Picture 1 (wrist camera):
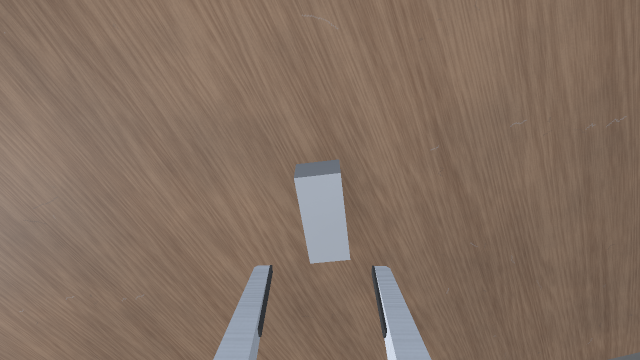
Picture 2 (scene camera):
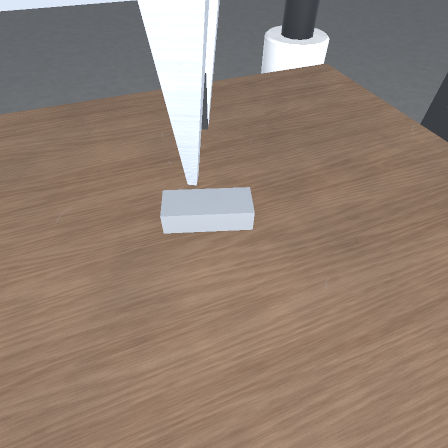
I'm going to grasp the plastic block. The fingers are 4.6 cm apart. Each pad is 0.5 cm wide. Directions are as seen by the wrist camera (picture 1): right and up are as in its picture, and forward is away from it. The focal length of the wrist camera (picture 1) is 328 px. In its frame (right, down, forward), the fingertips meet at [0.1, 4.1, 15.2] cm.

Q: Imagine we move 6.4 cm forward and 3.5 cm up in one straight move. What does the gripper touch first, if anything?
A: The table

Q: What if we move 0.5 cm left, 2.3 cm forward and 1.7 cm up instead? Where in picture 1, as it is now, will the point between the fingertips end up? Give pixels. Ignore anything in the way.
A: [311, 224]

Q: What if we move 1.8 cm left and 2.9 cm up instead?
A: [283, 206]

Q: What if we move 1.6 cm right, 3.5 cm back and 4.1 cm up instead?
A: [368, 179]

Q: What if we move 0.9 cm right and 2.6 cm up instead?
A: [341, 212]
